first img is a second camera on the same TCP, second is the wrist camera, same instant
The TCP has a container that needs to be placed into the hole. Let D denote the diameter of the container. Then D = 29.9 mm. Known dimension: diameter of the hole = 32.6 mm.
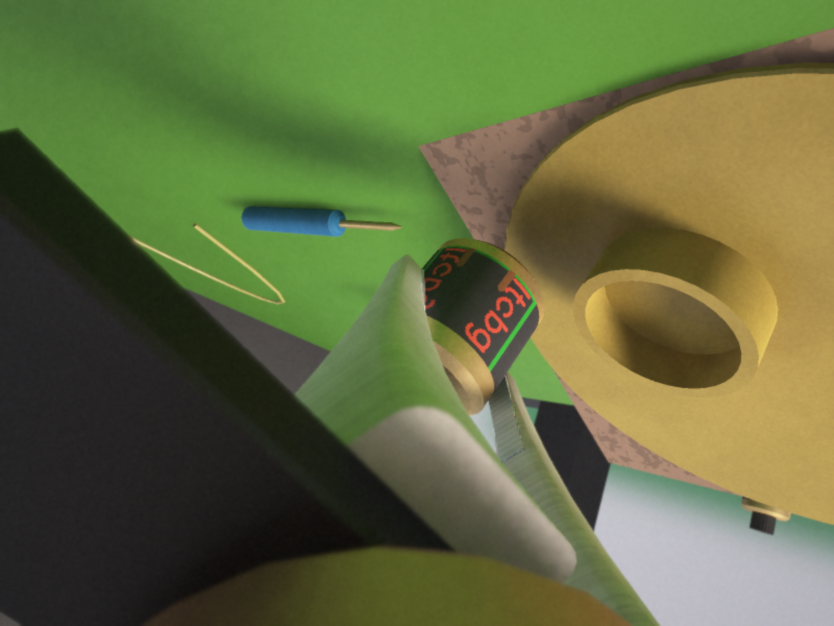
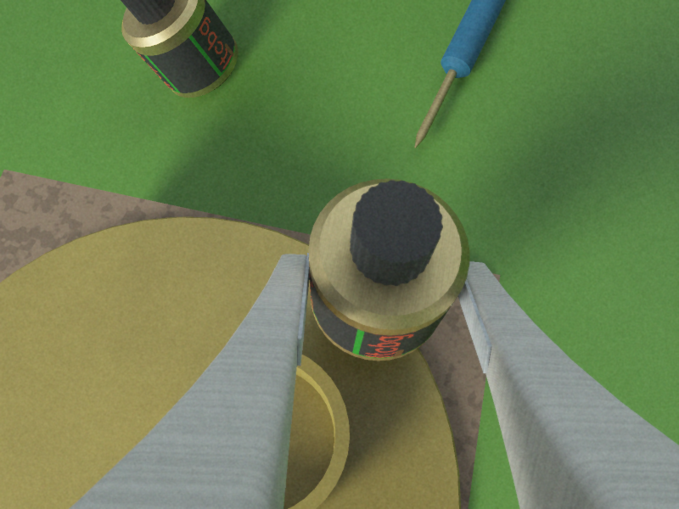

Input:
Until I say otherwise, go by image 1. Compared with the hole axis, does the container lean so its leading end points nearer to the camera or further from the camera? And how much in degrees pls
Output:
0°
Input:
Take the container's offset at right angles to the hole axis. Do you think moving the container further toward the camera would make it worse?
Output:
No
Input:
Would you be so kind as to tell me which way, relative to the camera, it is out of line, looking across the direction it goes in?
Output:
Away from the camera
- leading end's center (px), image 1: x=492, y=280
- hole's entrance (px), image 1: x=657, y=337
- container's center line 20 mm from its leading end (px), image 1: x=447, y=340
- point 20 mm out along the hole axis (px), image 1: x=619, y=409
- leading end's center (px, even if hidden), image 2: x=376, y=297
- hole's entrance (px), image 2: x=258, y=433
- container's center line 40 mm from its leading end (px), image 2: x=395, y=228
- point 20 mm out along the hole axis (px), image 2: x=249, y=423
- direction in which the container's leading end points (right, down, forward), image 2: [-0.03, 0.35, 0.94]
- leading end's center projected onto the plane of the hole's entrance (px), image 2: x=375, y=299
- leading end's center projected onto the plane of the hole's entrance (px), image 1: x=496, y=275
